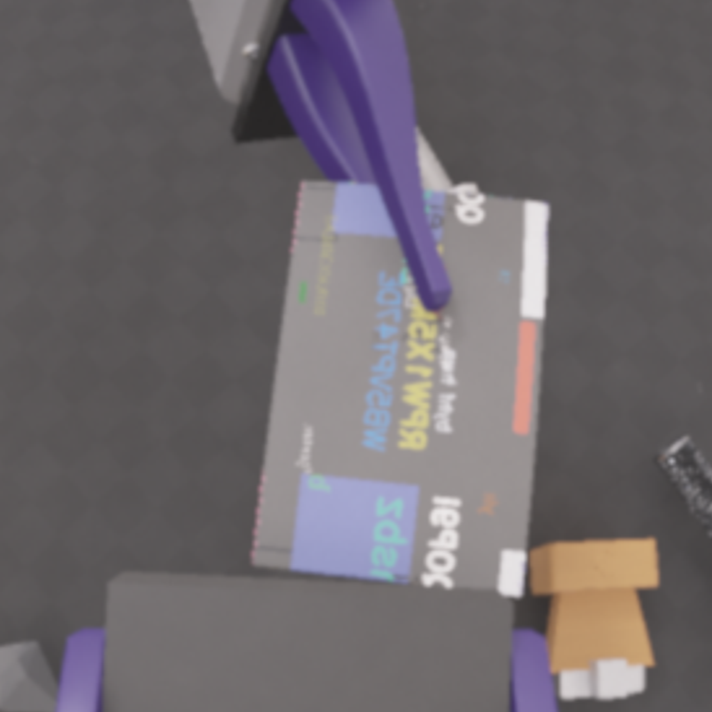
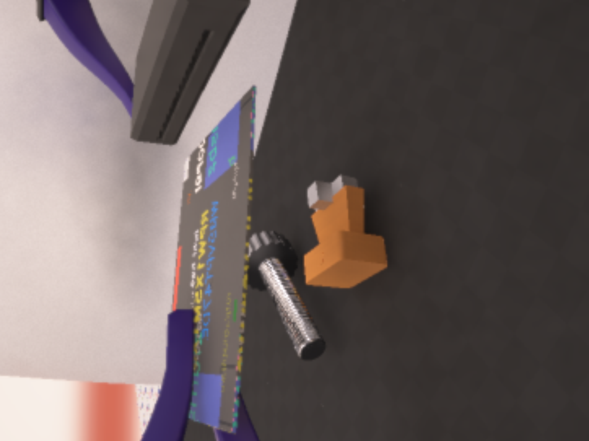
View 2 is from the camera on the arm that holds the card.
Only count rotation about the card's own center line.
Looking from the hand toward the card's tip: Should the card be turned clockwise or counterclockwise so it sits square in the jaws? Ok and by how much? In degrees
21° counterclockwise
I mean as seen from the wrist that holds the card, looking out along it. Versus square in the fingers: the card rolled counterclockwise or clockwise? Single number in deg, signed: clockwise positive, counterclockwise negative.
21
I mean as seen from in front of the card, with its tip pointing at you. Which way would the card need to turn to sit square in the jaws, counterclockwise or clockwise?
clockwise
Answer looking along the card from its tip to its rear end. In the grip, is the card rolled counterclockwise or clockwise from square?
counterclockwise
